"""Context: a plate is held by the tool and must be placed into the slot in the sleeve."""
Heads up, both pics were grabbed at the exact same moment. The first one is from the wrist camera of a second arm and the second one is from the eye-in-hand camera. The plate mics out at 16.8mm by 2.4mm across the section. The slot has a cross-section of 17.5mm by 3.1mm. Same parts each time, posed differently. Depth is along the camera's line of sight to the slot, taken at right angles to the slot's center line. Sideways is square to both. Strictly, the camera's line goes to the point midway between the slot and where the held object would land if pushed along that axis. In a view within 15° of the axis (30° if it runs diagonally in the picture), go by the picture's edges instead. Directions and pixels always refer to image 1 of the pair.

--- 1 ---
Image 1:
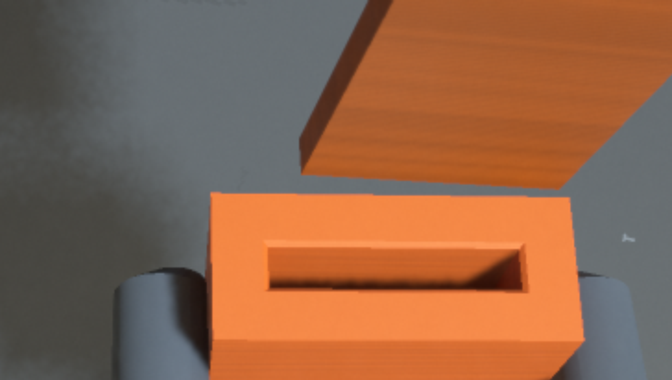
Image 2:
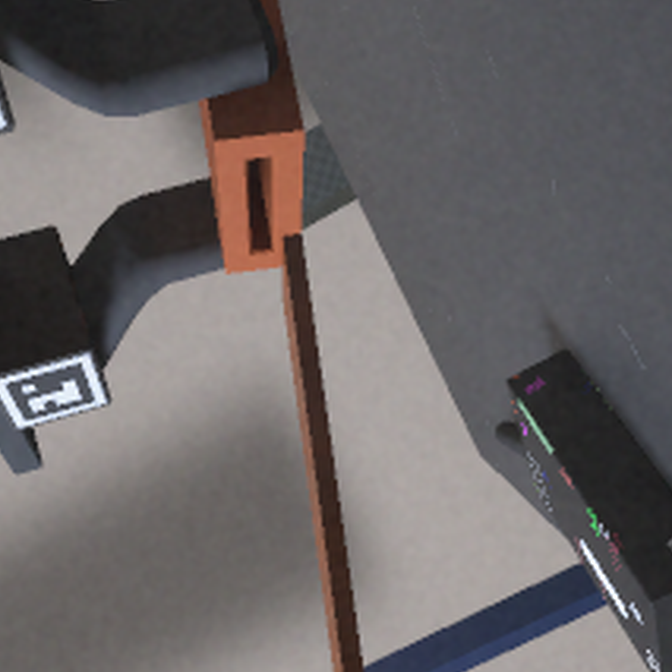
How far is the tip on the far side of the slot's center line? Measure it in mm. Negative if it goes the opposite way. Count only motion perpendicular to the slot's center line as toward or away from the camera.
+3

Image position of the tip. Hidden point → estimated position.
[430, 166]

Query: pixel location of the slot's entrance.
[396, 266]

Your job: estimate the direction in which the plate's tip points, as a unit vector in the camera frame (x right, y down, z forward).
[-0.21, 0.26, 0.94]

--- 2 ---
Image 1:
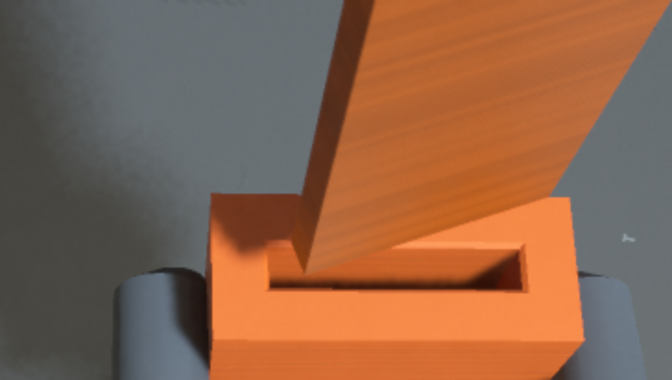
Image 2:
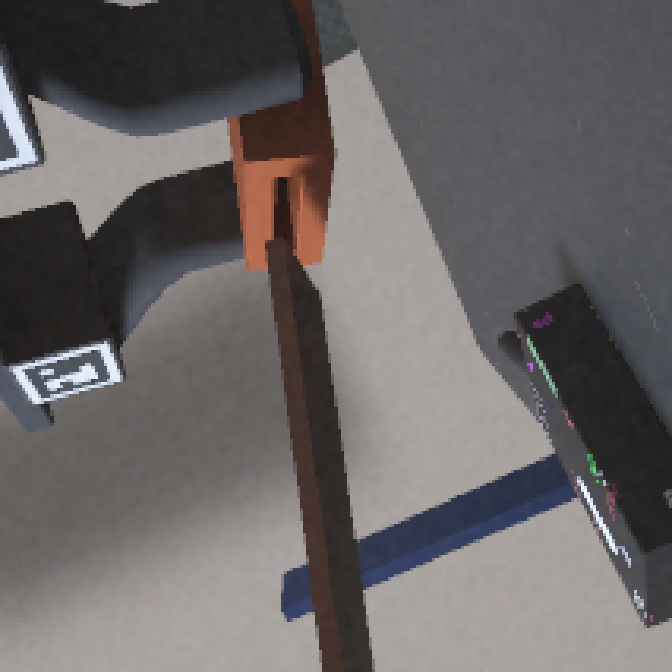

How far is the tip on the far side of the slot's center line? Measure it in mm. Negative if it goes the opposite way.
0

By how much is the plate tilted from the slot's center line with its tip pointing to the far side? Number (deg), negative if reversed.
0.0

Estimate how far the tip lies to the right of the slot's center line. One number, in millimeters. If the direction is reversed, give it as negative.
0

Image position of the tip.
[420, 220]

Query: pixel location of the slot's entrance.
[396, 266]

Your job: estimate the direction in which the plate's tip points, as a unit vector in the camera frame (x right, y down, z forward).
[-0.07, 0.28, 0.96]

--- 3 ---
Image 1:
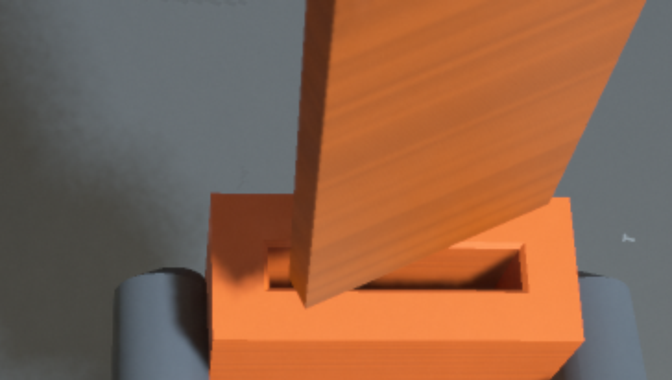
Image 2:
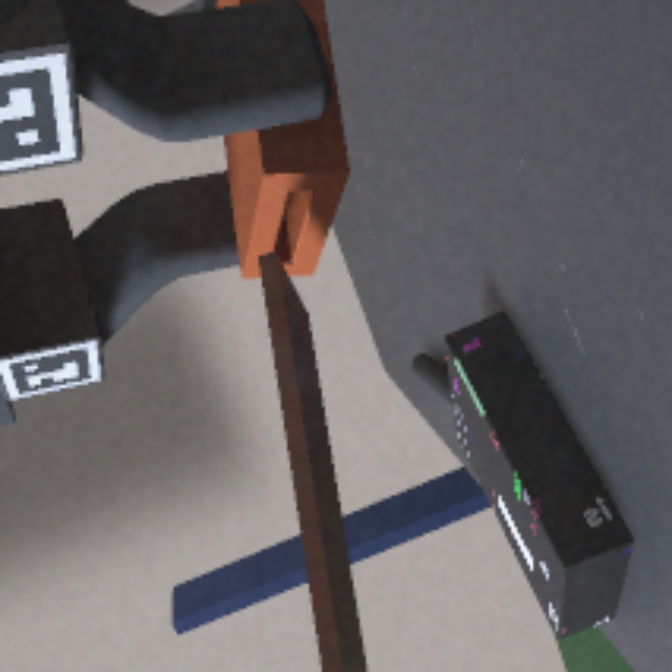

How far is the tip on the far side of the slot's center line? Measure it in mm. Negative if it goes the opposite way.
-2

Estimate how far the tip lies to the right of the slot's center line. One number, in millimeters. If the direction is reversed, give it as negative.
+1

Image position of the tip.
[419, 241]

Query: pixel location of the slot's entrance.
[396, 266]

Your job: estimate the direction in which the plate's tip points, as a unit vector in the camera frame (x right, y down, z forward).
[0.00, 0.29, 0.96]

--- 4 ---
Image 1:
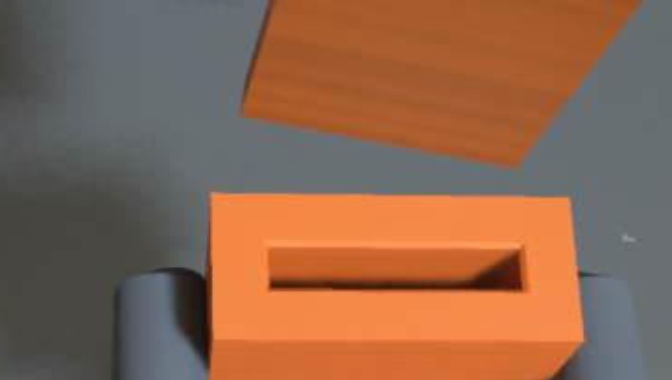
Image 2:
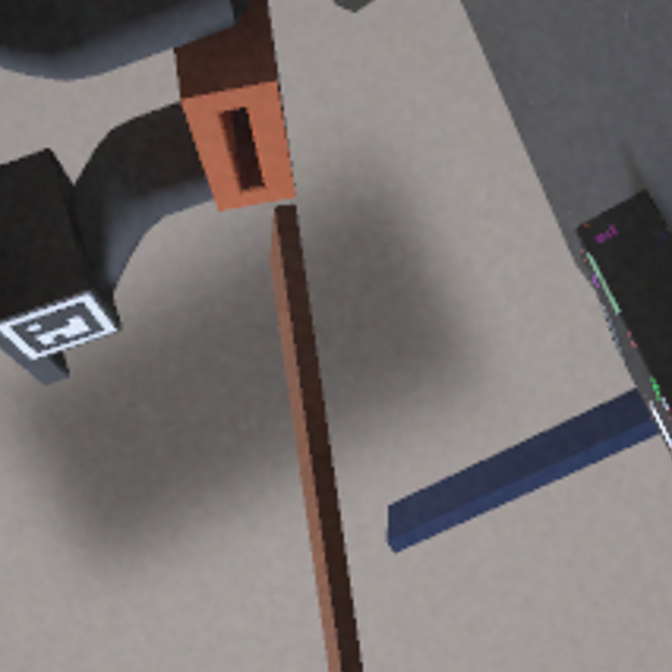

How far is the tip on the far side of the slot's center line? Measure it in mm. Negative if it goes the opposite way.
+2

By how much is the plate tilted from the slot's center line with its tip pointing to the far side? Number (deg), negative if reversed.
-2.2

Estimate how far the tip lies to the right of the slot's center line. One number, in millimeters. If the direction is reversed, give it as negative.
-4

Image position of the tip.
[380, 127]

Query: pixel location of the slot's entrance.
[396, 266]

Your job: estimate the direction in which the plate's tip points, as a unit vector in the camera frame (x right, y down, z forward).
[-0.17, 0.28, 0.94]

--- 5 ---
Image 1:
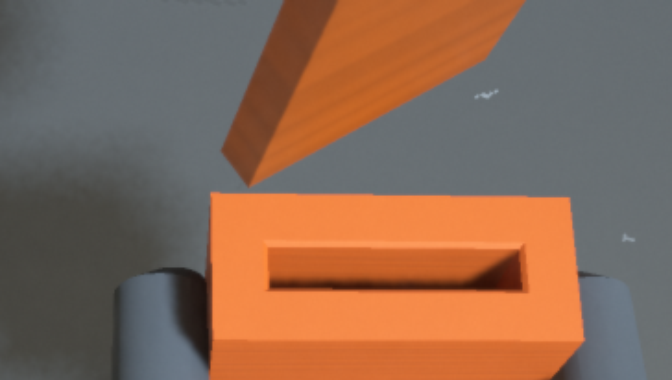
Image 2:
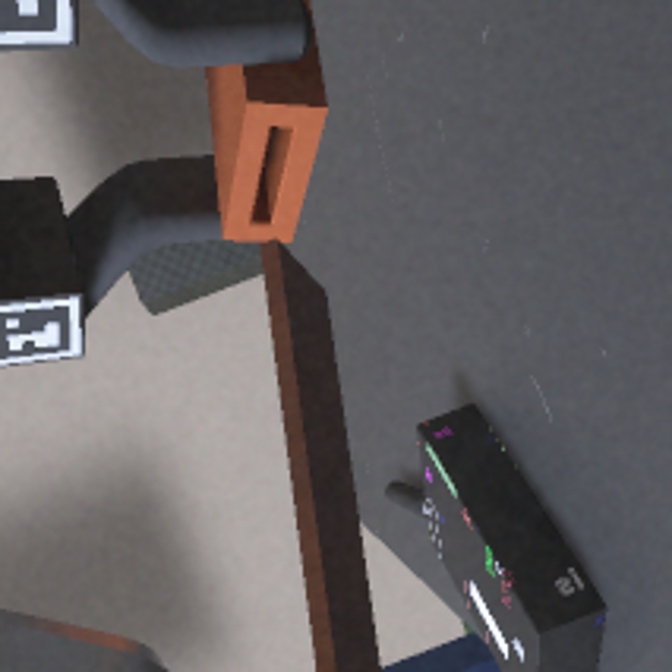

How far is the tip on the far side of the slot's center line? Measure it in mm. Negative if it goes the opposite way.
-2

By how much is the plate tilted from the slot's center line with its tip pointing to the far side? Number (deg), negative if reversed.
-6.8

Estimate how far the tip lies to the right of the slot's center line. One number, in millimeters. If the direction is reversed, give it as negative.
-5

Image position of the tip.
[358, 105]

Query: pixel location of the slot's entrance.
[396, 266]

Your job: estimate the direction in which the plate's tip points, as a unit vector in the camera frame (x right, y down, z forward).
[-0.25, 0.33, 0.91]

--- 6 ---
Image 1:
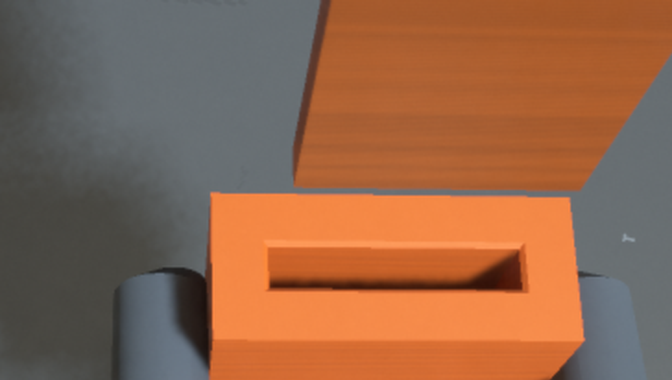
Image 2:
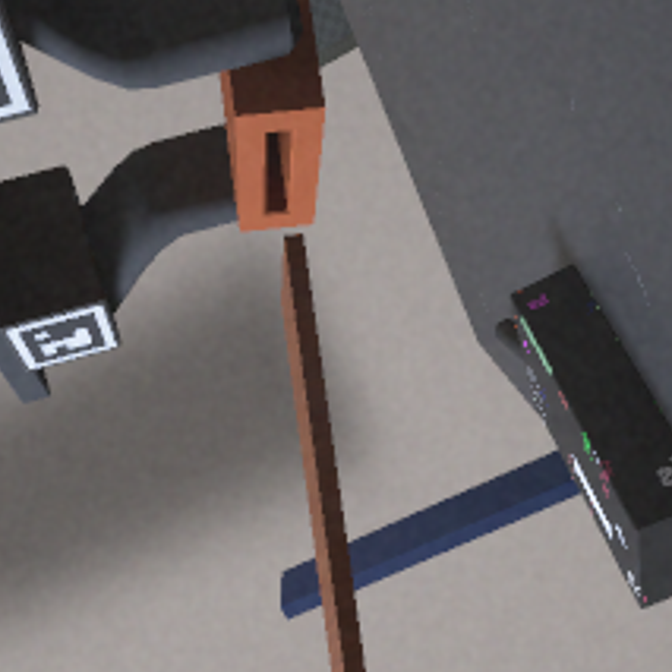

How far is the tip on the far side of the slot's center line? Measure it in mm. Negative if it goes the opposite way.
0

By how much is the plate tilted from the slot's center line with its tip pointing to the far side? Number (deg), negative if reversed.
0.0

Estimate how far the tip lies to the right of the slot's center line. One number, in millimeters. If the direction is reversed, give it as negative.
0

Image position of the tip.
[435, 172]

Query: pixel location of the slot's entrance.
[396, 266]

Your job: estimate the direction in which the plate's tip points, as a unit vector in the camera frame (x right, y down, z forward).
[-0.07, 0.28, 0.96]
